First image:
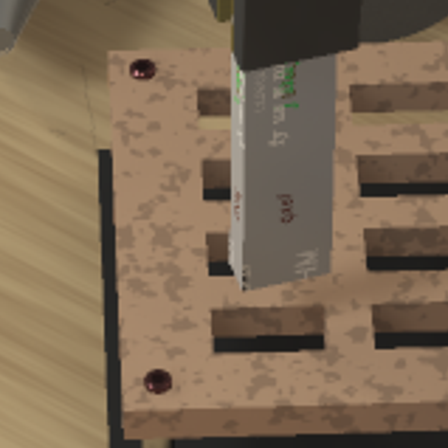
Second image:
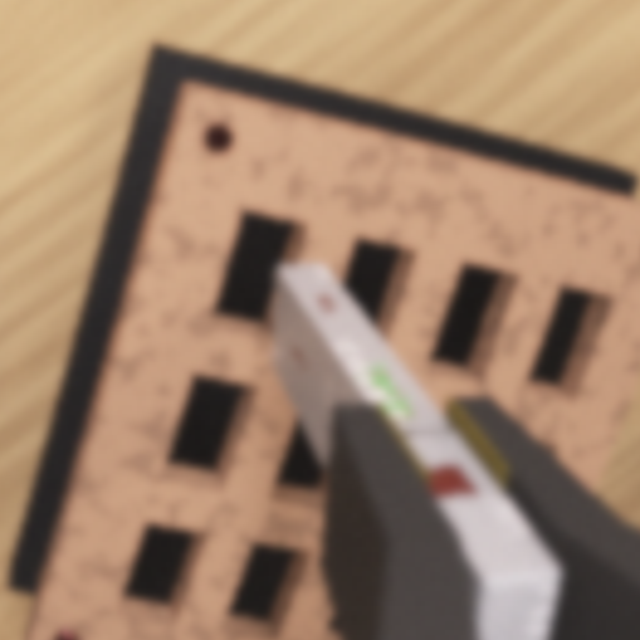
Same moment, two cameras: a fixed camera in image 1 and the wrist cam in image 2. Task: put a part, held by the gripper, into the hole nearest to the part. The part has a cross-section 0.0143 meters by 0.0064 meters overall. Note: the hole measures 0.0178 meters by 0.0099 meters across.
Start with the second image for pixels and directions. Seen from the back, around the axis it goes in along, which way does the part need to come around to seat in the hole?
Clockwise

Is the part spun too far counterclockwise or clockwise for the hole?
Counterclockwise

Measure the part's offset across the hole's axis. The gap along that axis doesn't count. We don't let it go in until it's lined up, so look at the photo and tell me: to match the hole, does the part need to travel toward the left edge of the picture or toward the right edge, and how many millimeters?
Toward the left edge, 4 mm

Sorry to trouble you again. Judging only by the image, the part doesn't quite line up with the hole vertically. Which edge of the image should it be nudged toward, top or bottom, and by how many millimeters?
Top, 3 mm
